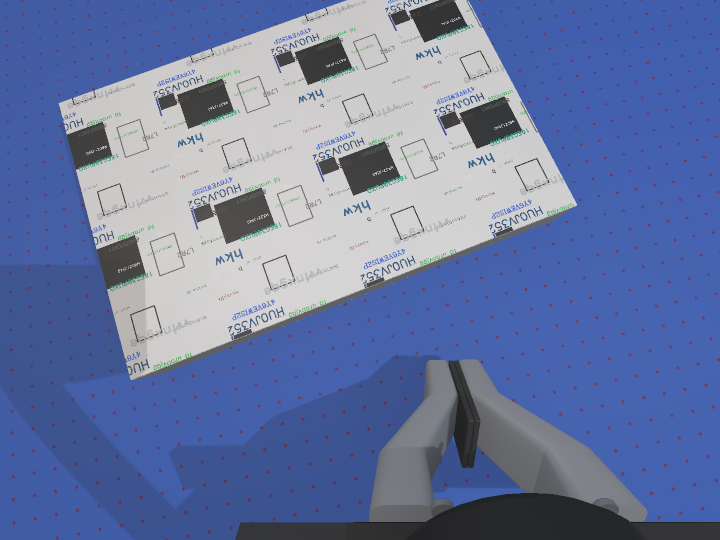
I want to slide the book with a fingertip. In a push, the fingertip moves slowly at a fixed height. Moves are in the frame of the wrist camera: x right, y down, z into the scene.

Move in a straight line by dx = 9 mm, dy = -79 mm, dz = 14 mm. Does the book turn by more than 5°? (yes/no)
yes
